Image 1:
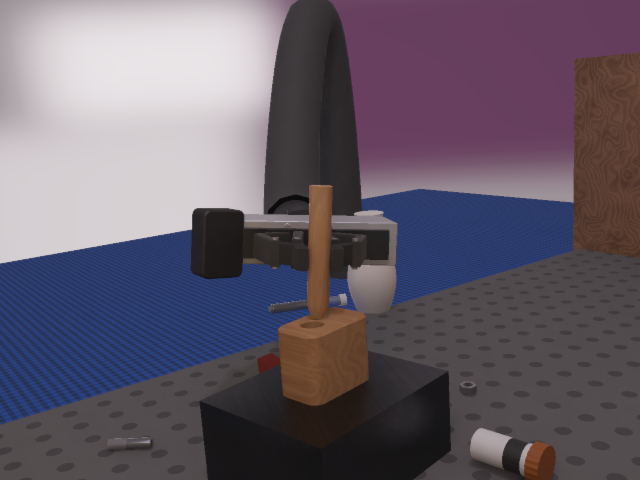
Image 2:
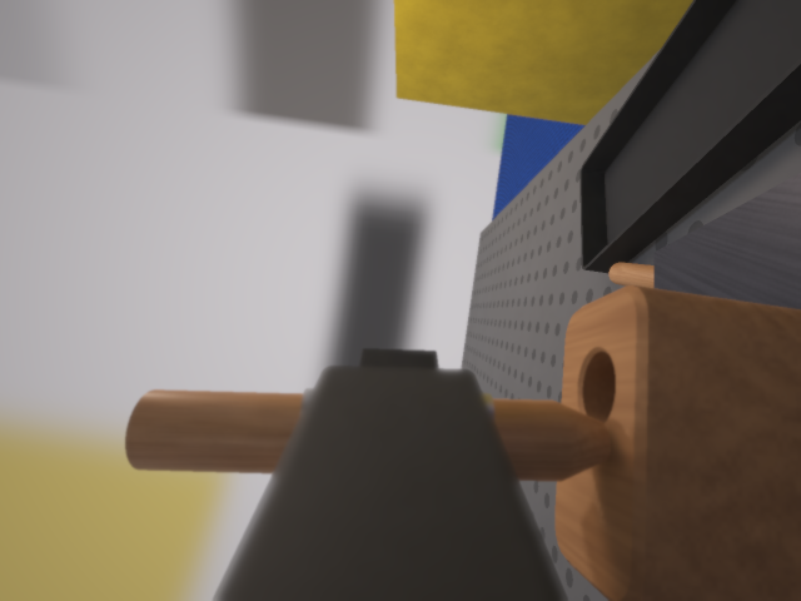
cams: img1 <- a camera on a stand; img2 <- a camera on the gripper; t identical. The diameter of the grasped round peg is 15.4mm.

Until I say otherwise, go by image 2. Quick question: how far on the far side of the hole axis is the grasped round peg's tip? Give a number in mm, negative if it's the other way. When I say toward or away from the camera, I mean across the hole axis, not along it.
-5.4

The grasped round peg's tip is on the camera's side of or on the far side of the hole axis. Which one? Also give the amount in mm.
camera's side, 5.4 mm

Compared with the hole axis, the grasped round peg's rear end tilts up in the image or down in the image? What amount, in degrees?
down, 7 deg
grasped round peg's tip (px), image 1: (317, 317)
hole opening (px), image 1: (312, 324)
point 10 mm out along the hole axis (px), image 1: (311, 309)
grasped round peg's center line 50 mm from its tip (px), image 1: (319, 245)
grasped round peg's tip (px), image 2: (601, 441)
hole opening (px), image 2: (594, 387)
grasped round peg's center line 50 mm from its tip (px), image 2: (351, 434)
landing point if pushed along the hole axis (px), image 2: (604, 441)
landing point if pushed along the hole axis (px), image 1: (317, 318)
